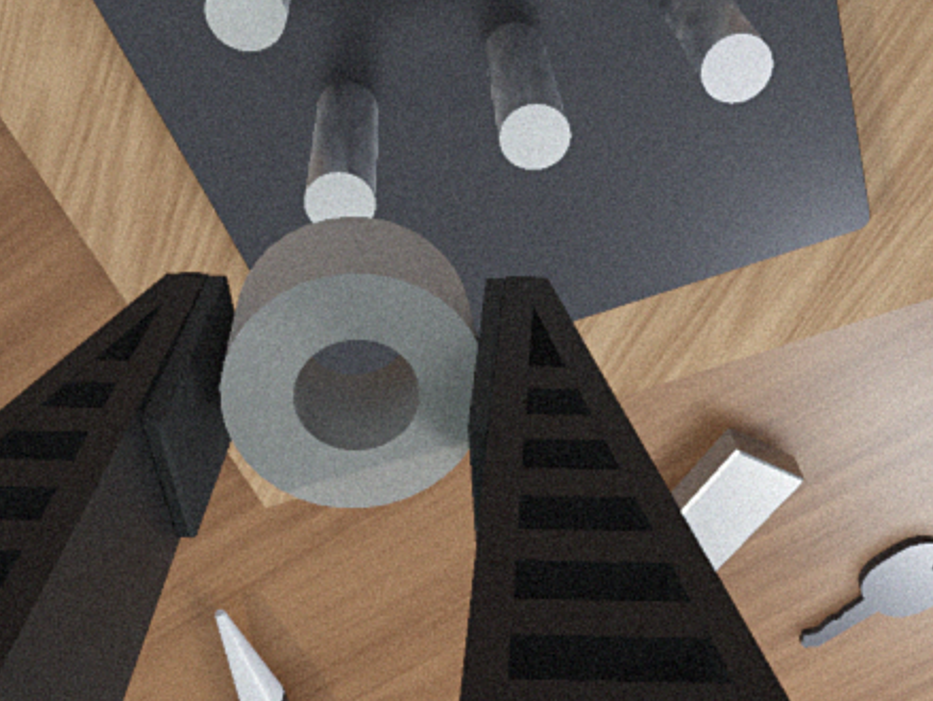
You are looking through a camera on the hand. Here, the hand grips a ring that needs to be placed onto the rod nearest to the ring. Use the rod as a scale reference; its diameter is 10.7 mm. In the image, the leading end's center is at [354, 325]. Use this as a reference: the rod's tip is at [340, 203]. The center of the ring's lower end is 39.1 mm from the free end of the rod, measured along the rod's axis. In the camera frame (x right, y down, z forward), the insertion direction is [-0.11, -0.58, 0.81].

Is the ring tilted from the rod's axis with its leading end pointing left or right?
left
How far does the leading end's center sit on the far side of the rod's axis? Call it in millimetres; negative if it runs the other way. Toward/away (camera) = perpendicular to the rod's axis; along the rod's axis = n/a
-5.0
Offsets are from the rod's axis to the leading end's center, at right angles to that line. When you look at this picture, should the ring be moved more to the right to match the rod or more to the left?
left
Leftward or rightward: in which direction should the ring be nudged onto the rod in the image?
Leftward
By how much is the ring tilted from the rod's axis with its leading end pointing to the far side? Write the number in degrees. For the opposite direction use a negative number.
11
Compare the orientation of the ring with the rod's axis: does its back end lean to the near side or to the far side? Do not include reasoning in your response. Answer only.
near side
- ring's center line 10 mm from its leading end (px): [356, 361]
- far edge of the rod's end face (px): [338, 233]
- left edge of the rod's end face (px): [304, 200]
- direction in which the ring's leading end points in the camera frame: [-0.17, -0.41, 0.90]
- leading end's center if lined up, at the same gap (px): [327, 356]
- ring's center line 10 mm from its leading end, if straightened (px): [352, 375]
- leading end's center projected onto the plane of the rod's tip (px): [362, 176]
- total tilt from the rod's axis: 12°
